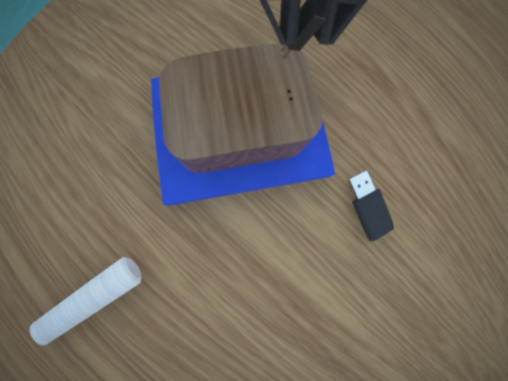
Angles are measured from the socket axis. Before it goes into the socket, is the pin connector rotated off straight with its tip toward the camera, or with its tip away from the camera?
It's rotated with its tip toward the camera.

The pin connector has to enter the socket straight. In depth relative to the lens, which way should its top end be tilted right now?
Toward the lens

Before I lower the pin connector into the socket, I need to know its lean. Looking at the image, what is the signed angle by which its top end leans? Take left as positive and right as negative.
-14°

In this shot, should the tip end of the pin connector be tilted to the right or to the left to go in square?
It should be tilted to the right.

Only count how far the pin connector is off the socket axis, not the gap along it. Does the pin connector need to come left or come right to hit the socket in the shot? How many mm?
Right, 8 mm

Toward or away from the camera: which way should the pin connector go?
Toward the camera
